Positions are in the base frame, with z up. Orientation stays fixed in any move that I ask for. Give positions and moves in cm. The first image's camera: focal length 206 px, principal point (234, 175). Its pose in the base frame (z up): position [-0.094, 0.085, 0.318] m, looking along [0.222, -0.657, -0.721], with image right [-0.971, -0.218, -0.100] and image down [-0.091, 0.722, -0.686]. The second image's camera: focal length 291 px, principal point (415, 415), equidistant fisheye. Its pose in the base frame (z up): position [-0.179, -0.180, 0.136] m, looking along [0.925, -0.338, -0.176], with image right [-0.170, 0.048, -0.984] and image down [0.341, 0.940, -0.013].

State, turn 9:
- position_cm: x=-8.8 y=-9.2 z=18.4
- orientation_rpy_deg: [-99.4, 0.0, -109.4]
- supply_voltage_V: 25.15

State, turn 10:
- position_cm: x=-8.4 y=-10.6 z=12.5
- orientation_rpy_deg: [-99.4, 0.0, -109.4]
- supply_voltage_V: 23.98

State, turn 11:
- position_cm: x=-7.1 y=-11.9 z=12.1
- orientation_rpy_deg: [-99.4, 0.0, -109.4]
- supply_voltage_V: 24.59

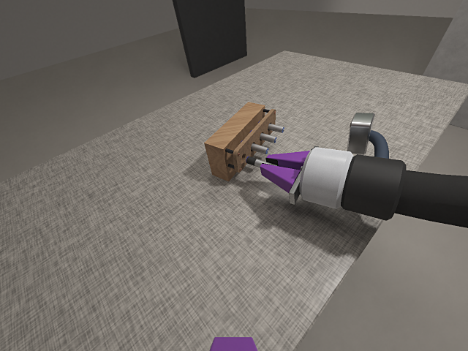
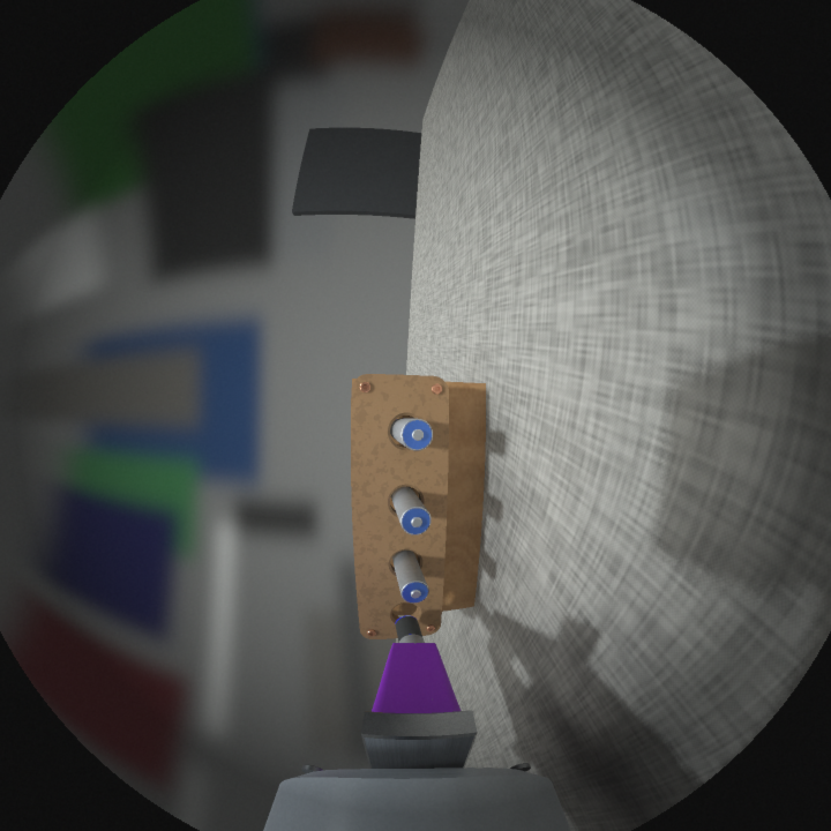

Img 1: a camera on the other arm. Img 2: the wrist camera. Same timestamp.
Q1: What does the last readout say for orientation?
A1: [-99.4, 0.0, -109.4]
